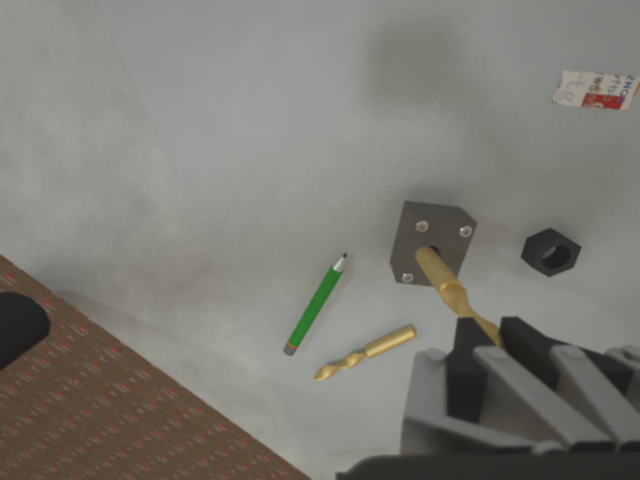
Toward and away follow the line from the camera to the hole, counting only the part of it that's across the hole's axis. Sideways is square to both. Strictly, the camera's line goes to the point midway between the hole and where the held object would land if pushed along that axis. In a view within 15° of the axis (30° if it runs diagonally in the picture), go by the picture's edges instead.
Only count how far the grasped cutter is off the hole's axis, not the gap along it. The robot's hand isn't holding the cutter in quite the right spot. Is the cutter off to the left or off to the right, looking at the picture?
It's off to the left.

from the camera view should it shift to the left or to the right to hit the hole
to the right

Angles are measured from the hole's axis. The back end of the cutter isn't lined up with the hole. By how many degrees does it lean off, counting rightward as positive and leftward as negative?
+3.4°

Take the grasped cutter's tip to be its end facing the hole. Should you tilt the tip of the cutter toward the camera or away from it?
toward

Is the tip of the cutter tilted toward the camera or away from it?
away

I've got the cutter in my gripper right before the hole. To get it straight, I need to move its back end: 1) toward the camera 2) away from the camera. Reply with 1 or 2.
2

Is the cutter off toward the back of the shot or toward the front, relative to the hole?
Toward the front
